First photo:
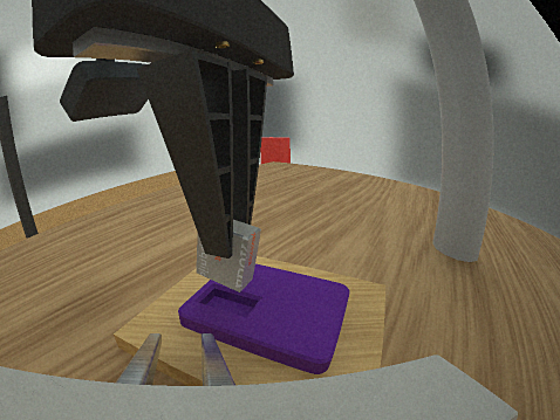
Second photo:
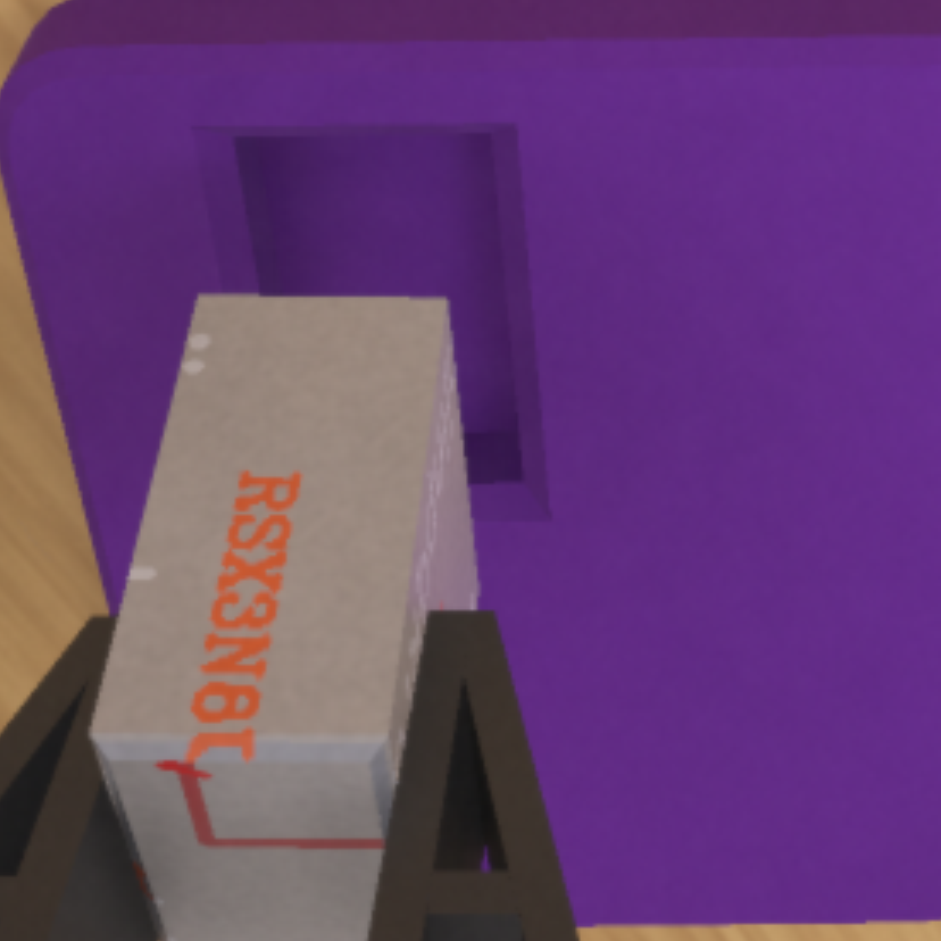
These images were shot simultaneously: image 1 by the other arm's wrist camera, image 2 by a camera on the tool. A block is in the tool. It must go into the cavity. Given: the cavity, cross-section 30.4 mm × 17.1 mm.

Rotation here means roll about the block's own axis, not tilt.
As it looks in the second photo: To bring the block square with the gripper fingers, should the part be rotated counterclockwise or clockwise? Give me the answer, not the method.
Counterclockwise

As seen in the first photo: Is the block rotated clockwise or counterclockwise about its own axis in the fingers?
Clockwise

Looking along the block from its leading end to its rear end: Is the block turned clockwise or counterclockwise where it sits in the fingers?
Counterclockwise

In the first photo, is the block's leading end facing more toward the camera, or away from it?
Away
